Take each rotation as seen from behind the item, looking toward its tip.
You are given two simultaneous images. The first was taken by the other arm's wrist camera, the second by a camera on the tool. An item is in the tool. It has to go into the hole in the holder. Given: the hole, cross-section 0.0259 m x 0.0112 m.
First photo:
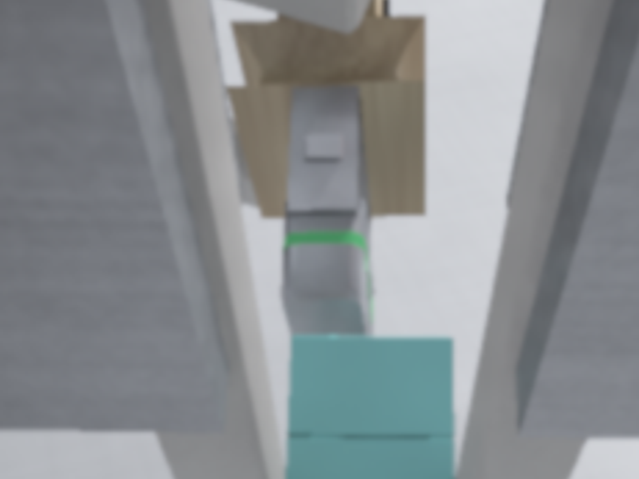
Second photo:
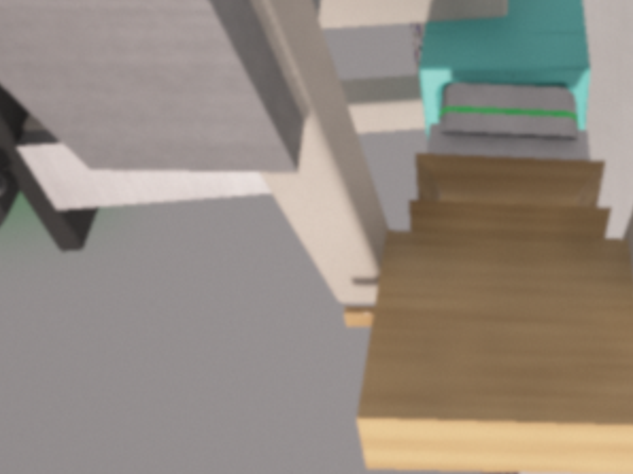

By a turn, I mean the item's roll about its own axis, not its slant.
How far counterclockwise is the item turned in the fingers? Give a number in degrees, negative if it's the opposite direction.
-2
